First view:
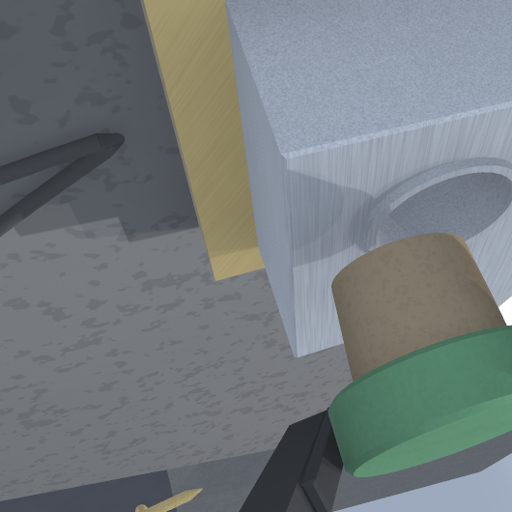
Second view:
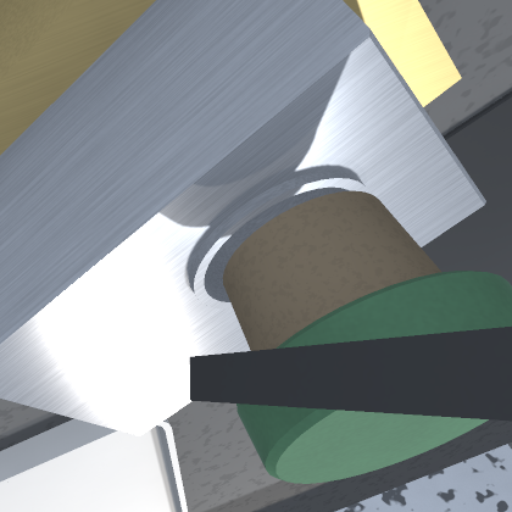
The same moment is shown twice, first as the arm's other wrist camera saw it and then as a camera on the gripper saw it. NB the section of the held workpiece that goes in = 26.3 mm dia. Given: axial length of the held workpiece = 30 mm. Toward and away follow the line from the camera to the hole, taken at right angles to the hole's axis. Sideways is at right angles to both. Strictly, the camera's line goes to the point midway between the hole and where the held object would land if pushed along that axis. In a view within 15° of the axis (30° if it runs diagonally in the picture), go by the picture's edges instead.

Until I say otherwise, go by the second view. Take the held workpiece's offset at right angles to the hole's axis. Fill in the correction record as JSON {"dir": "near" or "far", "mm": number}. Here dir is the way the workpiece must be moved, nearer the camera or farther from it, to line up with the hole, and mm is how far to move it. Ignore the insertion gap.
{"dir": "far", "mm": 13.4}

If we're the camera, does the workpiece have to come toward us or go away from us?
away from us

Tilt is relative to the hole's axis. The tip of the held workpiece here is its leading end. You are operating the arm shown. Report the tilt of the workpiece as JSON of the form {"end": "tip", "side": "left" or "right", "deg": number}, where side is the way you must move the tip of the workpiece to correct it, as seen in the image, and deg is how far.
{"end": "tip", "side": "left", "deg": 4}

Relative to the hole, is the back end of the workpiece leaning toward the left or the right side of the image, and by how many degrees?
Toward the left side, 4 degrees

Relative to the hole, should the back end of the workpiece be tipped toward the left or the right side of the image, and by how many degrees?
Toward the right side, 4 degrees
